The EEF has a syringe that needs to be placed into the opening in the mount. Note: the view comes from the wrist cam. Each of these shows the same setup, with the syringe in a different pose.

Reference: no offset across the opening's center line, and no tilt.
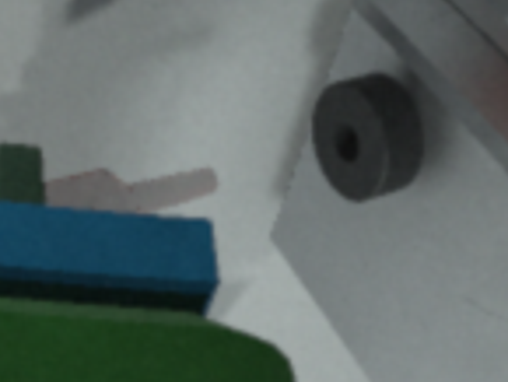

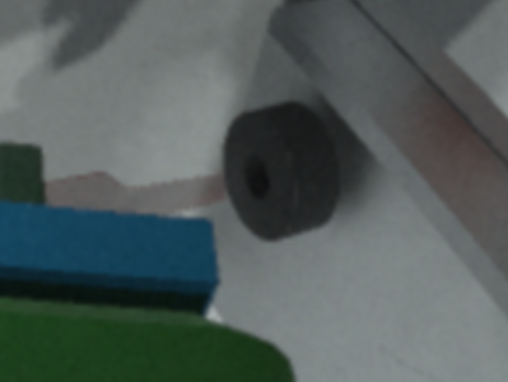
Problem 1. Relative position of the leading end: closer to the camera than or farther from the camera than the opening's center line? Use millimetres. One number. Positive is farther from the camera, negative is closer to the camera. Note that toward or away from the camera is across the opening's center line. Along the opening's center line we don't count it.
0.0
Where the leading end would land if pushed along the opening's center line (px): (256, 177)

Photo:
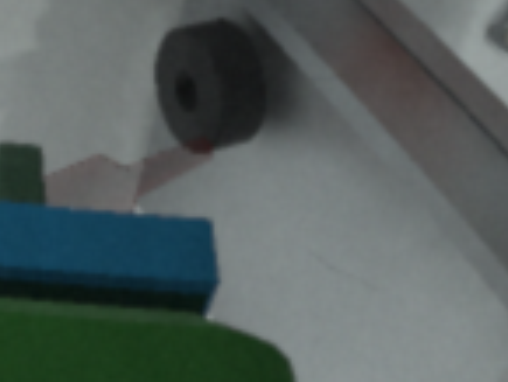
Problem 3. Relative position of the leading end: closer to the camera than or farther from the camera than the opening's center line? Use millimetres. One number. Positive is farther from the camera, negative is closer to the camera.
-2.5
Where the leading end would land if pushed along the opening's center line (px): (208, 148)

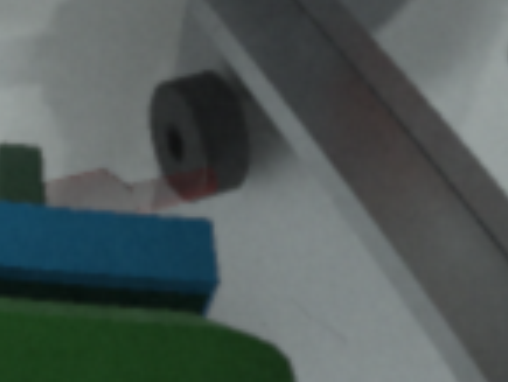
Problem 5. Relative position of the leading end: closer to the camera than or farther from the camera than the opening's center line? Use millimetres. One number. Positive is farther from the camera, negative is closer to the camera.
-9.6
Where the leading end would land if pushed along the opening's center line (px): (213, 179)

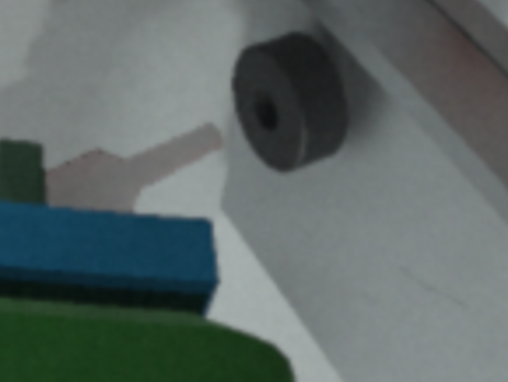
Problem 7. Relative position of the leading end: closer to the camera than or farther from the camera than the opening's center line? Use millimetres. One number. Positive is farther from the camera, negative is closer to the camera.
-0.8
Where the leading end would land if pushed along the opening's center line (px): (269, 115)

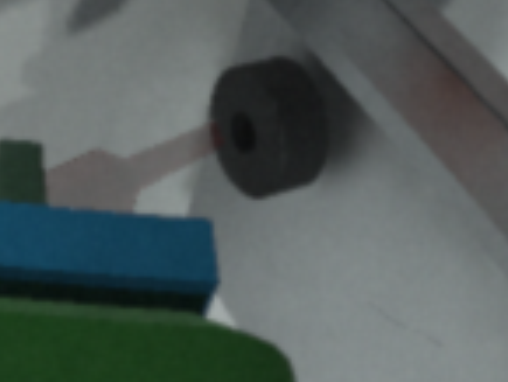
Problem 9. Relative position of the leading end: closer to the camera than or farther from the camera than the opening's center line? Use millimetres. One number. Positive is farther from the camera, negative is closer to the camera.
+1.0
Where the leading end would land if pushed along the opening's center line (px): (238, 128)

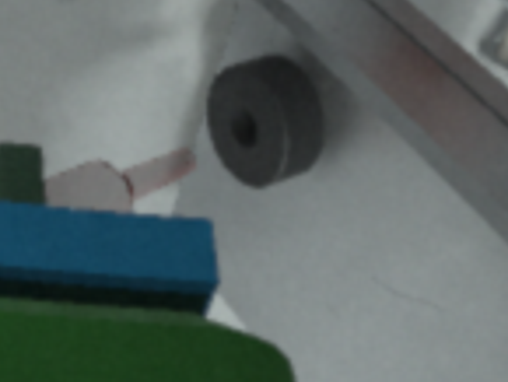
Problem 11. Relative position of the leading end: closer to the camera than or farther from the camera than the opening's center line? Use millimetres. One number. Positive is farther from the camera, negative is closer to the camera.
+4.8
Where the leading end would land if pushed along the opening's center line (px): (228, 145)

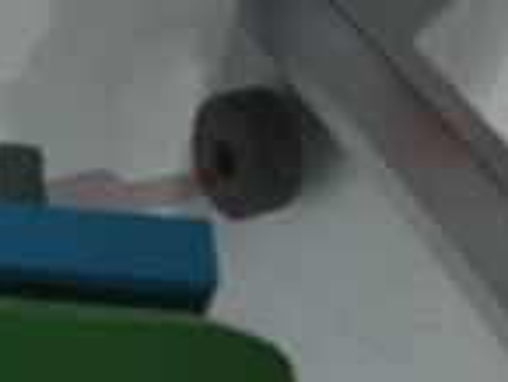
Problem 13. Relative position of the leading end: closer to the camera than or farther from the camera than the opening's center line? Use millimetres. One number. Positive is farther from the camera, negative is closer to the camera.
-2.0
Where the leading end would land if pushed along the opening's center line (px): (234, 173)
